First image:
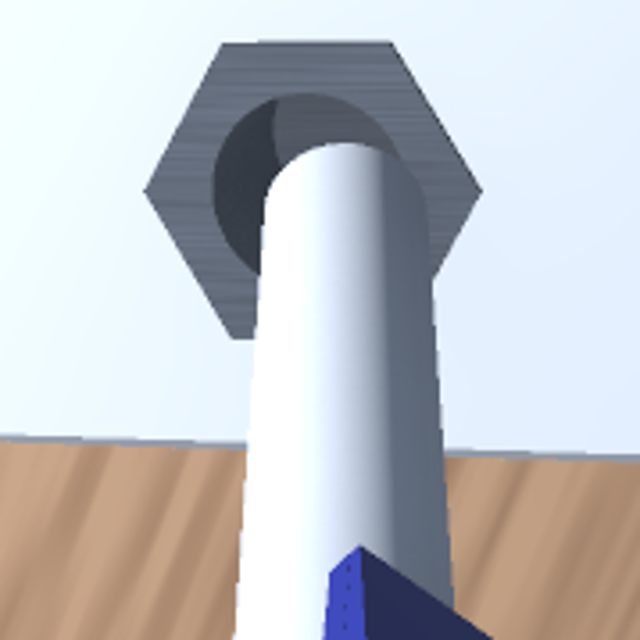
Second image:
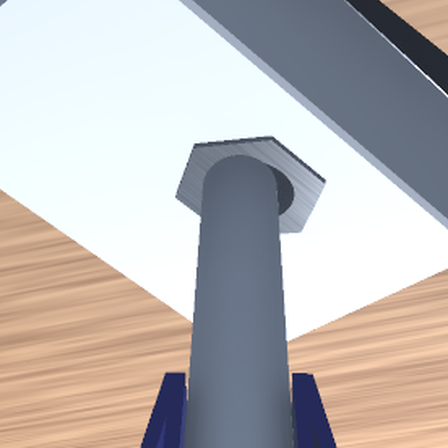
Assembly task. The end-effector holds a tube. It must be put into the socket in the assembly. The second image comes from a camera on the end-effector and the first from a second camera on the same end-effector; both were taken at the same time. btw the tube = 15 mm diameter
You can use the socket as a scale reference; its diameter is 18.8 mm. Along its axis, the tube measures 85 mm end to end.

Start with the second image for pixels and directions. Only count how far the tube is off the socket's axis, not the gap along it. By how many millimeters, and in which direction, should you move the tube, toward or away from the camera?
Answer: 3.7 mm away from the camera

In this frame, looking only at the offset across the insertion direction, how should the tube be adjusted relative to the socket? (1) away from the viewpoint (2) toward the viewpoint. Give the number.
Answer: 1

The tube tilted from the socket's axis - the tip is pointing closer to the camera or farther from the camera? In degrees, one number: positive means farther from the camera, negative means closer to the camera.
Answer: 19

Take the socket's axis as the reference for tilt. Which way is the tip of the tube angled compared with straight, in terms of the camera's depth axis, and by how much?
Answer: Away from the camera, 19°

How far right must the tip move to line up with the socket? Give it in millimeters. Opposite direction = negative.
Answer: 2.0

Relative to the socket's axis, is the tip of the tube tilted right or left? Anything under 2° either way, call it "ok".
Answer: left

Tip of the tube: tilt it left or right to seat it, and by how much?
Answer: Right by 4°
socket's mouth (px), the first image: x=309, y=192
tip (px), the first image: x=346, y=216
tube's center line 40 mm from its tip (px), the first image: x=345, y=495
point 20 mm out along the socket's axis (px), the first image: x=264, y=247
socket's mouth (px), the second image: x=249, y=191
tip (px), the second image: x=239, y=188
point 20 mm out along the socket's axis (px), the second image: x=238, y=272
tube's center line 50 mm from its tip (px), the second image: x=239, y=356
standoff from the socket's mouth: 2.6 mm
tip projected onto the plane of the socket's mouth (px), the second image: x=241, y=178
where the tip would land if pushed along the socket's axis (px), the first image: x=351, y=209

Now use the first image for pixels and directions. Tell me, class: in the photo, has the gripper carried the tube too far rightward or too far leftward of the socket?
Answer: It has carried it too far rightward.
